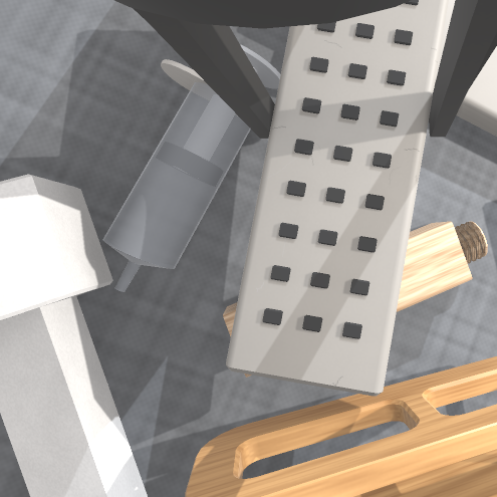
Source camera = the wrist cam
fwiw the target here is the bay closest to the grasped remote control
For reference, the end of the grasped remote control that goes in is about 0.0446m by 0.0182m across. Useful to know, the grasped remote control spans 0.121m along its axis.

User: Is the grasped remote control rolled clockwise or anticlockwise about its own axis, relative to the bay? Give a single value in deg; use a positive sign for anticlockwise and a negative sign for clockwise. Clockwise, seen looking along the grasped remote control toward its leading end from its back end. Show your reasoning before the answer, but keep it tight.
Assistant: Across its leading end, its midline runs from (237, 363) to (377, 387)
Matched to the bay, that would run from (233, 369) to (375, 380)
So it's rolled about 16° clockwise
Final answer: -16
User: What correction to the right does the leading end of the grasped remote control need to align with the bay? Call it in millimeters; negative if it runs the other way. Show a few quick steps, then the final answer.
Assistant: Leading end at (307, 375), bay at (327, 434)
Gap along the axis ≈ 17.0 mm
Pushed straight in, it lands at (316, 433)
Its miss has a component of 10.8 px to the left
Scale that way ≈ 3.55 px/mm
Offset = 10.8 / 3.55 = 3.0 mm
Final answer: +3.0
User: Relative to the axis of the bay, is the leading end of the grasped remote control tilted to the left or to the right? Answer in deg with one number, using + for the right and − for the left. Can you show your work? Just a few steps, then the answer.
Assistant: Leading end at (307, 375)
50 mm back along its center line: (337, 207)
If it were straight, that would be at (281, 207)
The difference has a component of 55.2 px to the right
At about 3.4 px/mm, that's 55.2 / 3.4 = 16.2 mm
Its back end leans asin(16.2 / 50) = 19° that way, so its leading end points to the left
Final answer: -19
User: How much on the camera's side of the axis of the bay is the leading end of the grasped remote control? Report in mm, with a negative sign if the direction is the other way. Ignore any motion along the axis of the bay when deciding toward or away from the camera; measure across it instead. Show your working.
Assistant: Leading end at (307, 375), bay at (327, 434)
Gap along the axis ≈ 17.0 mm
Pushed straight in, it lands at (316, 433)
Its miss has a component of 3.5 px further from the camera
Scale that way ≈ 1.46 px/mm
Offset = 3.5 / 1.46 = 2.4 mm
Final answer: -2.4
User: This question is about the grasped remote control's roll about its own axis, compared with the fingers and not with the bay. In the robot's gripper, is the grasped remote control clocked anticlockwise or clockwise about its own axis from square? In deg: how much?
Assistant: 1° clockwise
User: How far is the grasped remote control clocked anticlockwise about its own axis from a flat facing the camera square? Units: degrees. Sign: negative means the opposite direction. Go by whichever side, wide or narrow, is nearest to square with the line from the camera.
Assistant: -7
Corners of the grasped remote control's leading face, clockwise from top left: (228, 370), (246, 356), (378, 379), (376, 396)
